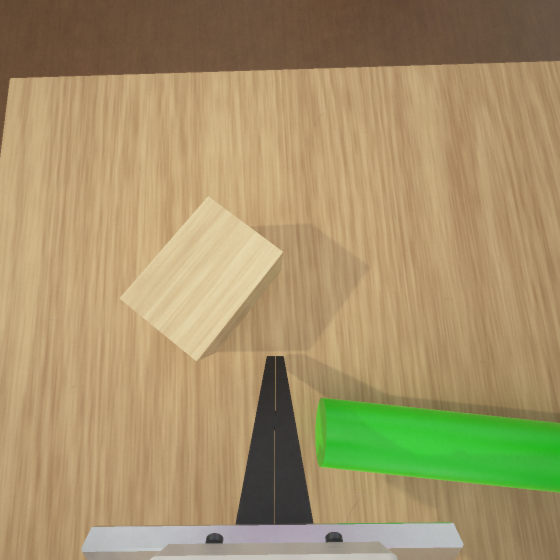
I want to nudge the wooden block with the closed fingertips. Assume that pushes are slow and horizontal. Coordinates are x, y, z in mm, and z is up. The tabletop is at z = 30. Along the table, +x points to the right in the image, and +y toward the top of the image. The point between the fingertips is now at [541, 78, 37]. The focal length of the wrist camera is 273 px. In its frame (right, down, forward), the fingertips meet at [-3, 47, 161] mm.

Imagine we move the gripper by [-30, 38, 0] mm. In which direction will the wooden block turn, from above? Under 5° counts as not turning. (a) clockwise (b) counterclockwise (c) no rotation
c
